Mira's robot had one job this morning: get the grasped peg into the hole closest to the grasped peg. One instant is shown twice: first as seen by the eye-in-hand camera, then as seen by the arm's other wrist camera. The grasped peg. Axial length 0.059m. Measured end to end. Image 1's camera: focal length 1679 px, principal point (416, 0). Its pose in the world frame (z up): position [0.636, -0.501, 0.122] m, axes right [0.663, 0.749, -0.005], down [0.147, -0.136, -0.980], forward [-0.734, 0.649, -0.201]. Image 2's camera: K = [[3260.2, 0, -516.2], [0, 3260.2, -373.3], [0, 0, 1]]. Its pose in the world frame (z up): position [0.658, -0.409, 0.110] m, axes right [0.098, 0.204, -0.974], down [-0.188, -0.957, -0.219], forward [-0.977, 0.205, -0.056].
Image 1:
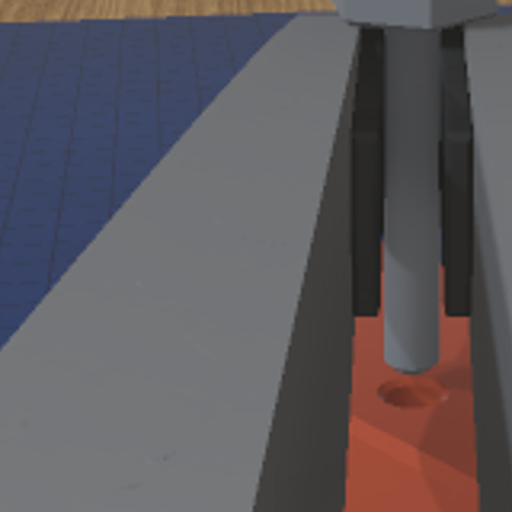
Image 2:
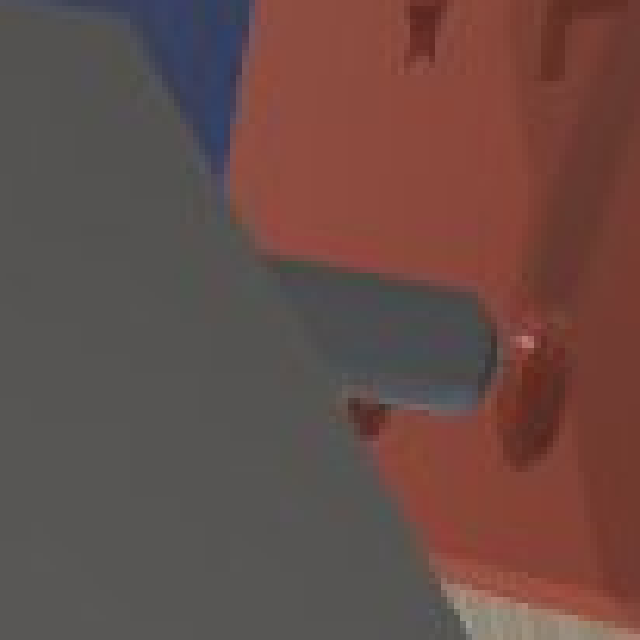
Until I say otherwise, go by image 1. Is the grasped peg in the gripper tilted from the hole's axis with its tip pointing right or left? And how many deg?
0°
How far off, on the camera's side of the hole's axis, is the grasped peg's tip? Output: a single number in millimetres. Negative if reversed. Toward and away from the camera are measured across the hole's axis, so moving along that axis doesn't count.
-1.5
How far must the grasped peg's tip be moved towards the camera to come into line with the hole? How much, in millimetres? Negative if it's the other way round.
1.5
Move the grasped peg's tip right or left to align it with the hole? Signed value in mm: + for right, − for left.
0.1
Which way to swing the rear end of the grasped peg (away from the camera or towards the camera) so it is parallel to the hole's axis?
away
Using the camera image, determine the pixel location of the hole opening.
(412, 392)
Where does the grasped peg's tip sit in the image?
(412, 365)
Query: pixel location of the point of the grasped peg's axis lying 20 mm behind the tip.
(412, 170)
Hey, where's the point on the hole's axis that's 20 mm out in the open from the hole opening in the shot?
(411, 191)
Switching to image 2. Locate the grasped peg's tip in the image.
(478, 355)
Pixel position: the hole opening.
(532, 387)
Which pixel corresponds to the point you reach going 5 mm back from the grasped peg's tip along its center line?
(365, 334)
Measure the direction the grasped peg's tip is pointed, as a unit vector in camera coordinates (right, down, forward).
[0.97, 0.19, 0.11]
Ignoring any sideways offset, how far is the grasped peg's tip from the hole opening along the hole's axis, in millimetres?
2.0 mm
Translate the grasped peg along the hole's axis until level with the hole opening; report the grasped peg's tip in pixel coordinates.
(524, 365)
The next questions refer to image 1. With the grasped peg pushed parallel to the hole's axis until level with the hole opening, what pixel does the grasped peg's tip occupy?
(412, 385)
